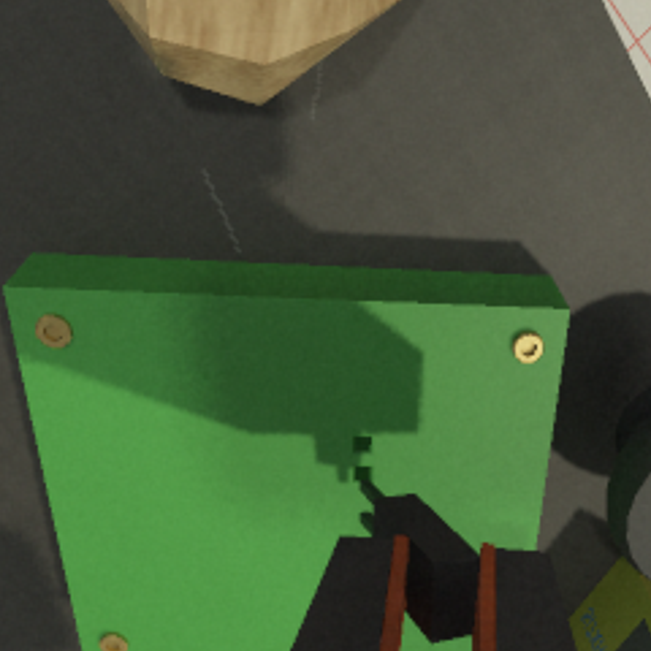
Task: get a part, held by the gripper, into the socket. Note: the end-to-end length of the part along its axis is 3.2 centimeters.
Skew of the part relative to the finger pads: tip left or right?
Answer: Left
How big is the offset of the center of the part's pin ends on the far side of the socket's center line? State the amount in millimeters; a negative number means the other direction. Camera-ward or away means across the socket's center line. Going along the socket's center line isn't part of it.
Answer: 3.0
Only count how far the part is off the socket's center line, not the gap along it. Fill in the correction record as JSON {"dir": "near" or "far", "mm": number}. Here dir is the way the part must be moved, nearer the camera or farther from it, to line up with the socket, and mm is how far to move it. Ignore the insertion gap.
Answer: {"dir": "near", "mm": 3.0}
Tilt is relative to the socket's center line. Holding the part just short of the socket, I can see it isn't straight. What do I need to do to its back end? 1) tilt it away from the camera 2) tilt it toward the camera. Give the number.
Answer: 1
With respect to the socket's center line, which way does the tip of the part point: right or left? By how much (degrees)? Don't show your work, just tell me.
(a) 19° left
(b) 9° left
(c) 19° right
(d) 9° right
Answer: a
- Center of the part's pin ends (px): [364, 500]
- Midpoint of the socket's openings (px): [362, 459]
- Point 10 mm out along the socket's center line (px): [363, 493]
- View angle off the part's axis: 30°
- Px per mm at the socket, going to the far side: 5.9
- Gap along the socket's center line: 7.0 mm
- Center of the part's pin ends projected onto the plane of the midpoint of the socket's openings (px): [363, 477]
